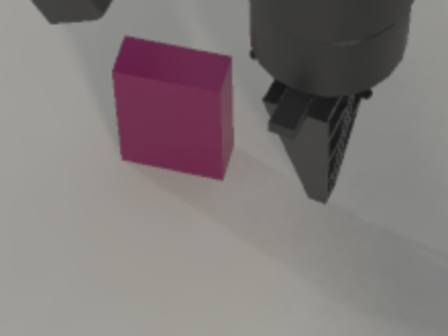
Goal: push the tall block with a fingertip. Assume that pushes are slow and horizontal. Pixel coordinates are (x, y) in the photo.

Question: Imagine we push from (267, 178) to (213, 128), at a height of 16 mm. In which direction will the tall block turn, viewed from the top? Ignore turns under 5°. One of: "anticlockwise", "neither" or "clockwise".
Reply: anticlockwise
